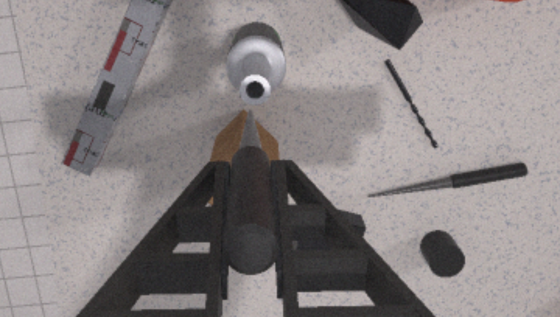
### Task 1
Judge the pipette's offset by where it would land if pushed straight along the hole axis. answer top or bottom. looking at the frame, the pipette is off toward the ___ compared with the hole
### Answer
top

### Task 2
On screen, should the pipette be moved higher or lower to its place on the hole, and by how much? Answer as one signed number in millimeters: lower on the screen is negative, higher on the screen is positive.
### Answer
-4 mm

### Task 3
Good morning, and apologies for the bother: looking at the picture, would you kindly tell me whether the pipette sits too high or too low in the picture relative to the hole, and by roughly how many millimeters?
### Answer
Too high, by 4 mm

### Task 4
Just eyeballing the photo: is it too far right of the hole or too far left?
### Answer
It's too far left.

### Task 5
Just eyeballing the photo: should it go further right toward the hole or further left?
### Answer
It should go further right.

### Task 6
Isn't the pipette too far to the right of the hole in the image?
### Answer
No
